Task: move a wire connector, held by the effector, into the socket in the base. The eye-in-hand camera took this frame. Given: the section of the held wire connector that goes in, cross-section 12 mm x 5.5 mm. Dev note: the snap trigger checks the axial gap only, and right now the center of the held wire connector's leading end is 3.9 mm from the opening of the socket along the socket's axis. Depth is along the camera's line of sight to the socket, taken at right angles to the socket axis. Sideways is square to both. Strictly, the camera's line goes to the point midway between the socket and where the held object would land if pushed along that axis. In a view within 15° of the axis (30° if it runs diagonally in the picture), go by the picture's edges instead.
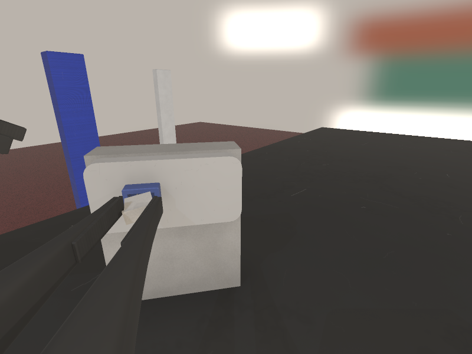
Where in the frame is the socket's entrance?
(141, 199)
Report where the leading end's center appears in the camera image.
(139, 199)
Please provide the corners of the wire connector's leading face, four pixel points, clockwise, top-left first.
(124, 198), (150, 191), (153, 201), (127, 208)
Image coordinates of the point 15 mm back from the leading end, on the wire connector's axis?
(140, 212)
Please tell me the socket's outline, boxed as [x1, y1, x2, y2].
[127, 192, 155, 205]
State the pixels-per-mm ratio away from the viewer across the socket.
1.8
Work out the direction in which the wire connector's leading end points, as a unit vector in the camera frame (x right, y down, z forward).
[-0.38, -0.29, 0.88]
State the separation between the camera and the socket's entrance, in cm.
13.6 cm
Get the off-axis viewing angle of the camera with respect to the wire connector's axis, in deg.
22°
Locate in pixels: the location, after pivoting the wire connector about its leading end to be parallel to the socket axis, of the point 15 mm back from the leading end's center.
(133, 214)
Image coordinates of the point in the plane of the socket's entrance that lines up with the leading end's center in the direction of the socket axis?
(140, 196)
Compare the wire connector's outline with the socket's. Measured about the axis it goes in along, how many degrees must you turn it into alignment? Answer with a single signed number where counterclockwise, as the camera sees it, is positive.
-9 degrees
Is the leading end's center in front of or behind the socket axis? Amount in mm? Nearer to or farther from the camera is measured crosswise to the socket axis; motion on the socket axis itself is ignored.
in front, 1 mm
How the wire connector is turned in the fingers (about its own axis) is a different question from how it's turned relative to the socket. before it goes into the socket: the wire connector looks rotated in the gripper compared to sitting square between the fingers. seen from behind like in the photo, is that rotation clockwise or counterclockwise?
counterclockwise
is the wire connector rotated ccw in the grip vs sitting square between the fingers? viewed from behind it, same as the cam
yes
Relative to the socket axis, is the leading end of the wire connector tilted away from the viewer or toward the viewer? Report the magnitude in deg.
away, 6°
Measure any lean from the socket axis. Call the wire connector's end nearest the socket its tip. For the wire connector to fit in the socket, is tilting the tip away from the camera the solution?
No
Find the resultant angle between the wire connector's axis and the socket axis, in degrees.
11°
